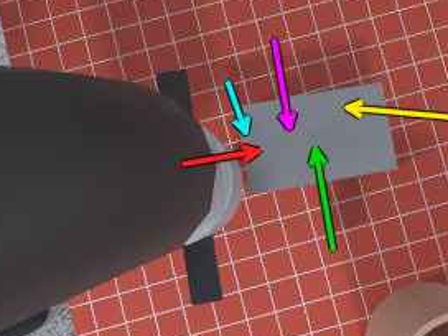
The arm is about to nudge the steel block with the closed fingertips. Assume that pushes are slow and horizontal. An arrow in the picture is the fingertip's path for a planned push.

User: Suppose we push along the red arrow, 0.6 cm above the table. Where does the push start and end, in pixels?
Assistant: From (184, 163) to (257, 151)

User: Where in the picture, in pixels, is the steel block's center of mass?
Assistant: (315, 140)

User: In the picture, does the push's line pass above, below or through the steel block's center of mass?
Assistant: Through it

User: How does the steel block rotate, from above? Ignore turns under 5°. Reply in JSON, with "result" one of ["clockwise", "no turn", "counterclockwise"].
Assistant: {"result": "no turn"}
